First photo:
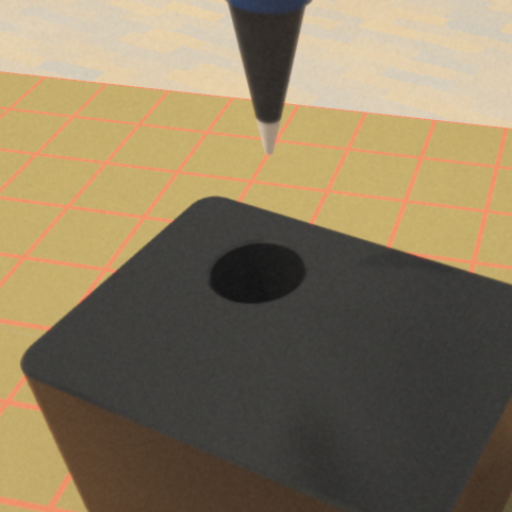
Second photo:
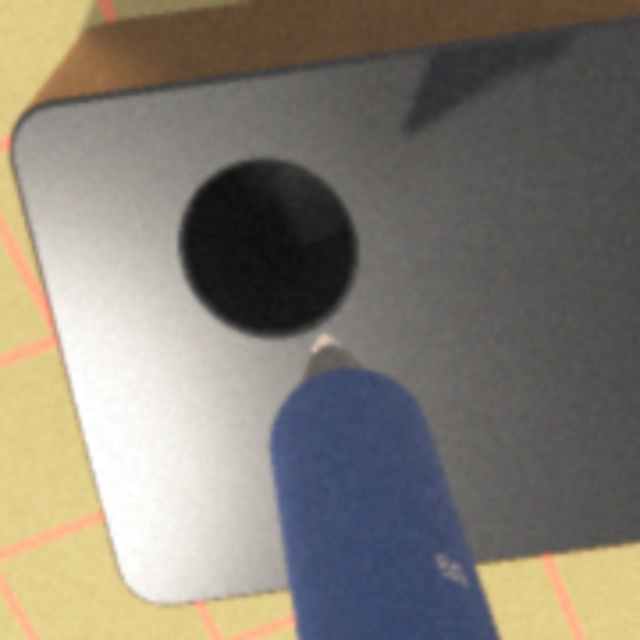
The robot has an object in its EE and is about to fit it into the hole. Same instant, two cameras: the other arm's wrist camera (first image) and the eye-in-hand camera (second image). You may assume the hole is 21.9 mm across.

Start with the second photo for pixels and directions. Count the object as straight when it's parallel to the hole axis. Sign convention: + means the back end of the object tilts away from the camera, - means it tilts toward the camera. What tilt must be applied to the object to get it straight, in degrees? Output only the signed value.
+2
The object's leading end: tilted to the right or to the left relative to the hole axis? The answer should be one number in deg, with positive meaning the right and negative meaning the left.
-7
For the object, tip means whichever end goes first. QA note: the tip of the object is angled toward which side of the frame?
Left
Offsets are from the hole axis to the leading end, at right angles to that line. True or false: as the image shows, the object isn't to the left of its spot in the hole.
True
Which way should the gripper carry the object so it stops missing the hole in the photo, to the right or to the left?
It should carry it to the left.
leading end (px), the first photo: [269, 152]
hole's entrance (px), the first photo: [257, 270]
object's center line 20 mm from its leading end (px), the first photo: [267, 60]
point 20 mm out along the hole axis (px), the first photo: [246, 198]
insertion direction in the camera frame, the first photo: [0.00, 0.72, 0.69]
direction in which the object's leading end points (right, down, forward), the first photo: [-0.11, 0.68, 0.73]
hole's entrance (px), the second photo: [268, 251]
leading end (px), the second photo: [324, 341]
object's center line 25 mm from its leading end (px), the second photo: [343, 418]
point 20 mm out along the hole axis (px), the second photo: [257, 299]
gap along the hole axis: 0.035 m
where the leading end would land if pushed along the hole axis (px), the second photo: [336, 253]
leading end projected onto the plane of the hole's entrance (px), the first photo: [285, 284]
